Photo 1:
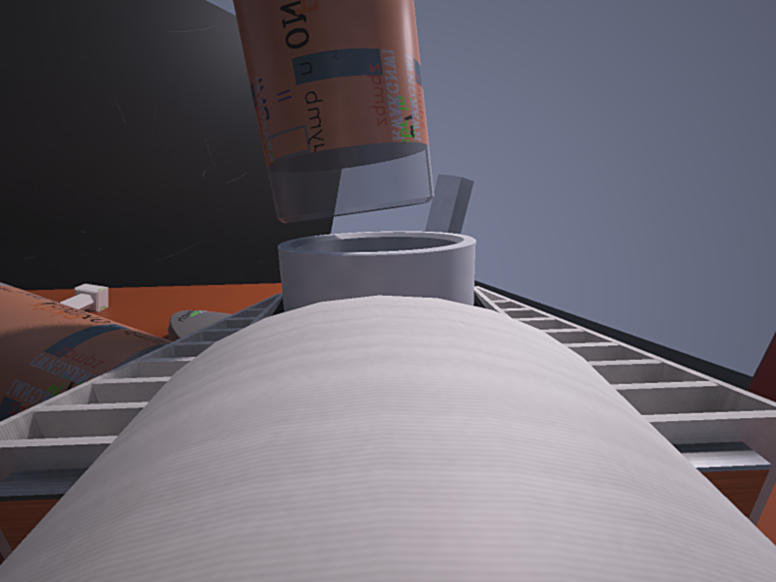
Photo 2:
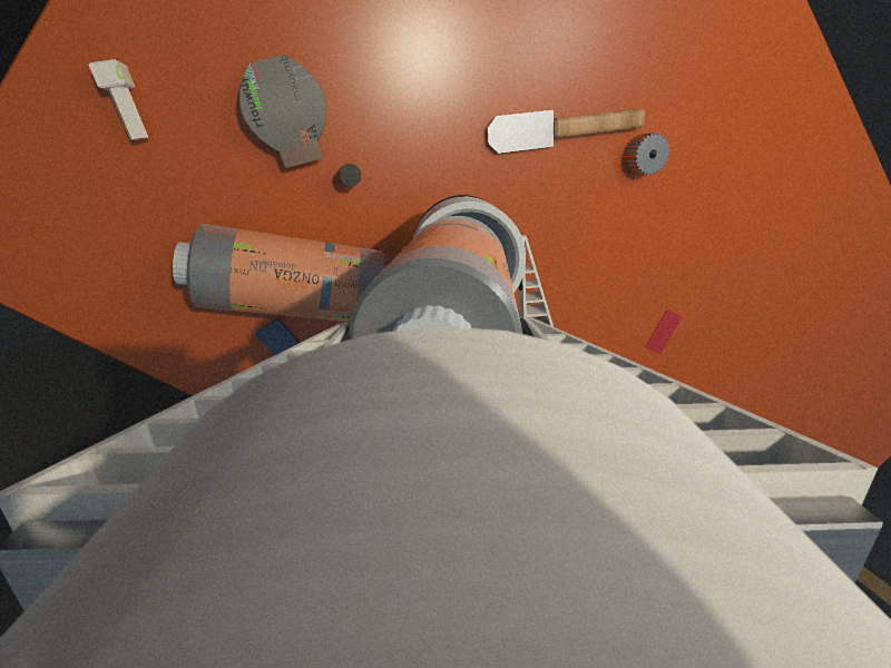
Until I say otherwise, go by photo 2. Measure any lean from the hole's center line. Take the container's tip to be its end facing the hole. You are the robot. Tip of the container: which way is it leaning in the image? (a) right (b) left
a
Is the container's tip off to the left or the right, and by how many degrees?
The right, 6.4°
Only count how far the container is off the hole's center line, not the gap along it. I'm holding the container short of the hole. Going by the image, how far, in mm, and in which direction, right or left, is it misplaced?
8 mm, left
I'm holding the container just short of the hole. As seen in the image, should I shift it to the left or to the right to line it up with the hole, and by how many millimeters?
To the right, 8 mm
